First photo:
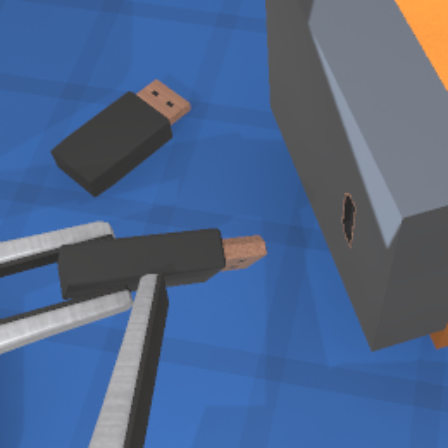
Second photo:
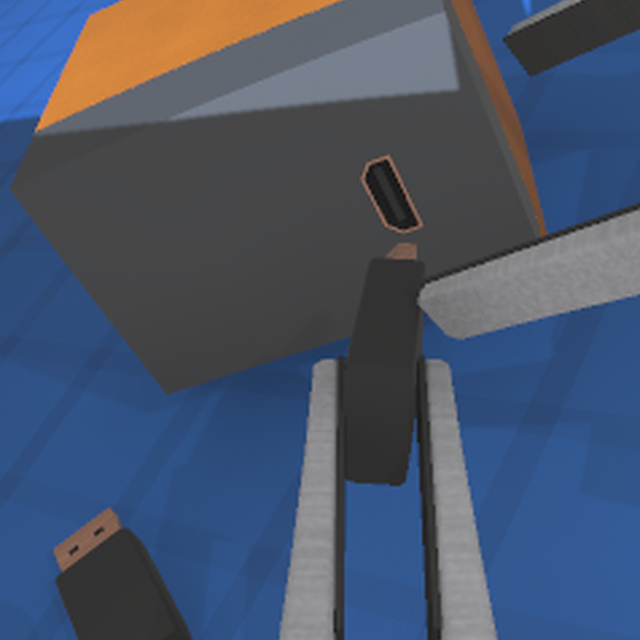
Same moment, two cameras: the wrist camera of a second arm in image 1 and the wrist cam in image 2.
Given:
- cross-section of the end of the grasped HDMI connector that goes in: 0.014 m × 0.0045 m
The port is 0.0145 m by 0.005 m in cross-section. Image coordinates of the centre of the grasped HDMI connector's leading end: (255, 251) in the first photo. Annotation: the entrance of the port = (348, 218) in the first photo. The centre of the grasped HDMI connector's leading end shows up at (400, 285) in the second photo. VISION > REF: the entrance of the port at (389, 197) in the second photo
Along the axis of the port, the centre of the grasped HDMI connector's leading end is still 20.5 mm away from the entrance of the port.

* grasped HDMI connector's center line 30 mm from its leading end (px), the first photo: (106, 268)
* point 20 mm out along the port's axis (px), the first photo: (256, 244)
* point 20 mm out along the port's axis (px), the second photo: (393, 274)
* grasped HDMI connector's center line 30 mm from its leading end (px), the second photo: (382, 390)
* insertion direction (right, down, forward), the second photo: [0.00, -0.71, 0.70]
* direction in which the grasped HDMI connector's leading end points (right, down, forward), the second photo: [0.12, -0.51, 0.85]
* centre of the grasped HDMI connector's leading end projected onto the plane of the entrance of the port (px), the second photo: (396, 205)
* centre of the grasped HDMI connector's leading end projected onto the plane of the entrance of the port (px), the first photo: (348, 224)
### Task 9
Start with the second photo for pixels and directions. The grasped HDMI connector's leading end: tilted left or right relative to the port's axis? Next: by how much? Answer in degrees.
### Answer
right, 6 degrees
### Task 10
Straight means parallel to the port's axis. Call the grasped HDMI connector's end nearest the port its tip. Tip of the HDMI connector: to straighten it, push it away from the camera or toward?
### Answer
Toward
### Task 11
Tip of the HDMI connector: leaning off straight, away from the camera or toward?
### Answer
Away
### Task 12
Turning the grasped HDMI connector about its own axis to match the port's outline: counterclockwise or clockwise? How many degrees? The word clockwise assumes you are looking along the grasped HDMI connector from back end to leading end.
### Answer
counterclockwise, 23 degrees
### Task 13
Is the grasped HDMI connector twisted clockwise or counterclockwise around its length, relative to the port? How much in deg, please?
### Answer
clockwise, 23 degrees
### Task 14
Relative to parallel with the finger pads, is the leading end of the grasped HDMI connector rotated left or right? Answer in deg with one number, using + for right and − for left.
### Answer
+6
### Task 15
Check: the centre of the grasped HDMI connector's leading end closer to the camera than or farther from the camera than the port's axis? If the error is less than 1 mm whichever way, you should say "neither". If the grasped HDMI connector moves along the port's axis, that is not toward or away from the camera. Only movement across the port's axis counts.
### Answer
farther
